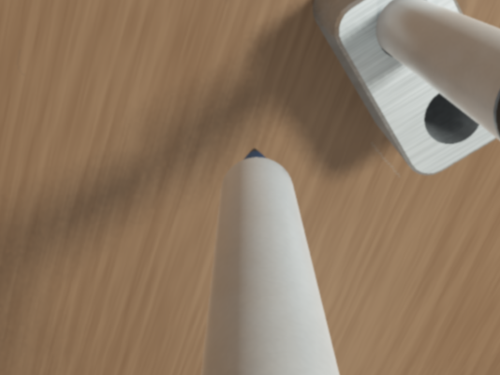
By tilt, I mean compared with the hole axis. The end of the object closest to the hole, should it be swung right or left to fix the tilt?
It should be swung left.

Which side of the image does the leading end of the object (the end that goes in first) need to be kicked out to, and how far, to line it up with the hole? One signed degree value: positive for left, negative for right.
2°

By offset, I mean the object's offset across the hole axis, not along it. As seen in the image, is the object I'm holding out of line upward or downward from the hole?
downward

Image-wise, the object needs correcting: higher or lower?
Higher

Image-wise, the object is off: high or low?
Low

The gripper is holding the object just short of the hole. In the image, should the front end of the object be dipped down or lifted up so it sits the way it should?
up

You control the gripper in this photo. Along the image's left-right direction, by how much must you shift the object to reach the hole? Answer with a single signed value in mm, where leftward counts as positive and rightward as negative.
-57.4 mm

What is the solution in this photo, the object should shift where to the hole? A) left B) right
B

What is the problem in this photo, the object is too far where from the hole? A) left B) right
A
